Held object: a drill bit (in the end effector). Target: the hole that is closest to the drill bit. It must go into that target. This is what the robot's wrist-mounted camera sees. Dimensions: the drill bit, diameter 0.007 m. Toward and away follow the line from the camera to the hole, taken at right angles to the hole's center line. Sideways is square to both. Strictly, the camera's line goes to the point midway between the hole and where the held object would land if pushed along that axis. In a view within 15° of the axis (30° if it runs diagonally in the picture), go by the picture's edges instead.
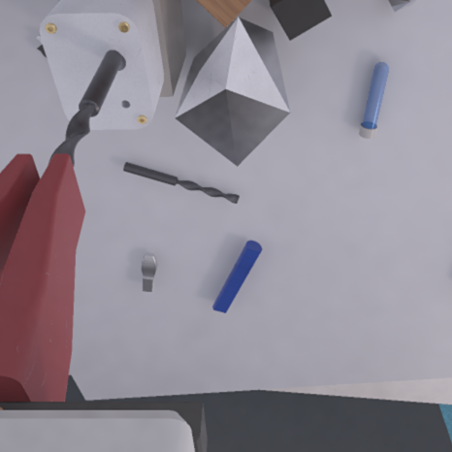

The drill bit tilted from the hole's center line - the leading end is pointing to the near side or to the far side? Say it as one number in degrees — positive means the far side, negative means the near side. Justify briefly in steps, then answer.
If it were straight, the drill bit would be seen about 30° from end-on
It's seen about 31° from end-on
Its rear end leans 31 - 30 = 1° to the far side, so its leading end points to the near side
Final answer: -1
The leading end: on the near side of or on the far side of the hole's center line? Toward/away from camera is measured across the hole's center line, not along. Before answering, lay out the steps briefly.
Leading end at [114, 57], hole at [116, 62]
Gap along the axis ≈ 1.6 mm
Pushed straight in, it lands at [115, 55]
Its miss has a component of 5.3 px to the near side
Scale that way ≈ 2.14 px/mm
Offset = 5.3 / 2.14 = 2.5 mm
Final answer: near side
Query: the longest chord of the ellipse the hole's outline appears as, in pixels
21 px
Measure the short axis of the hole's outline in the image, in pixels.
17 px
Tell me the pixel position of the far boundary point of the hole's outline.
[112, 69]
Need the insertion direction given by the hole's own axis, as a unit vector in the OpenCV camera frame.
[0.00, -0.64, 0.77]
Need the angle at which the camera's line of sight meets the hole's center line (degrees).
30°
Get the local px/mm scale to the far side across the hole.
2.1
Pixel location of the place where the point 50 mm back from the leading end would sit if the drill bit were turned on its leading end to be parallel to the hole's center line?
[79, 127]
